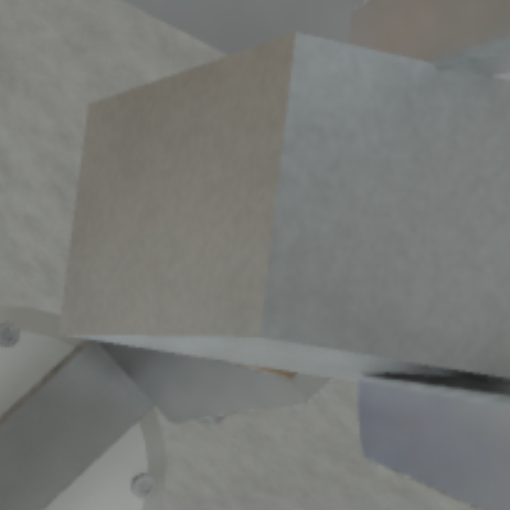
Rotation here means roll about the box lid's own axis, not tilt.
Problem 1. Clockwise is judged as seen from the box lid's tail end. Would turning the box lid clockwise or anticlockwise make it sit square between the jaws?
anticlockwise
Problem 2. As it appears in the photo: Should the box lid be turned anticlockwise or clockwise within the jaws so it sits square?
anticlockwise
